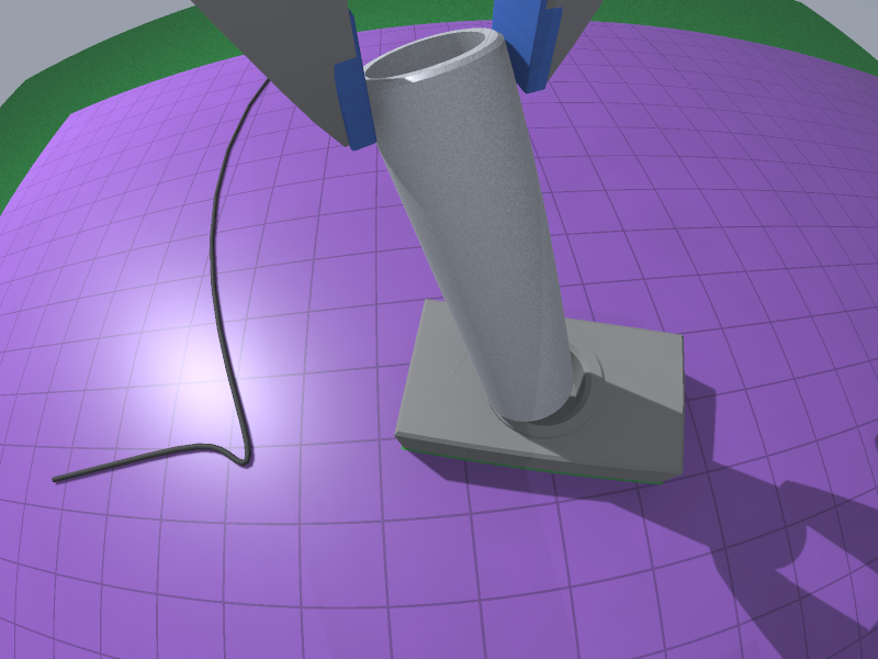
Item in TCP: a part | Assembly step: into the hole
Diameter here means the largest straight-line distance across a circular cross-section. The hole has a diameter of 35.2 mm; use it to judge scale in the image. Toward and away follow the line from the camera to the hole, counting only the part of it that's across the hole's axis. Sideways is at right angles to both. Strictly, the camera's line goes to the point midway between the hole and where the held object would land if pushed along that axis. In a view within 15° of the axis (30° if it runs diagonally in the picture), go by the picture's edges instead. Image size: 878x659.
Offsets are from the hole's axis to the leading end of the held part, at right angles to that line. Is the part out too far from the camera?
No

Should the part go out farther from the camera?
Yes

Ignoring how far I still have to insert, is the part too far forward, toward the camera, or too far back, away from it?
It's too far forward.

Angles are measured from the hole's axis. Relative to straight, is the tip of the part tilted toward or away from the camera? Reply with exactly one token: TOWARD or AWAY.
TOWARD

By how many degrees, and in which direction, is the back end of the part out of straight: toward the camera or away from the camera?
9.6°, away from the camera

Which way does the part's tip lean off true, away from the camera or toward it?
Toward

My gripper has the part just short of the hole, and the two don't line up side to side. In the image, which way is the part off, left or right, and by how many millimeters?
Left, 5 mm

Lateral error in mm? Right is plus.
-5 mm

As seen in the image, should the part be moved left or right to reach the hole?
Right

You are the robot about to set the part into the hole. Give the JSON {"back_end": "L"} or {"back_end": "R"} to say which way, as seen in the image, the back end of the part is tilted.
{"back_end": "L"}

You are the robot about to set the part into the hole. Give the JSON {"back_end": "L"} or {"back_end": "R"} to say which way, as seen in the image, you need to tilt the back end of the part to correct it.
{"back_end": "R"}
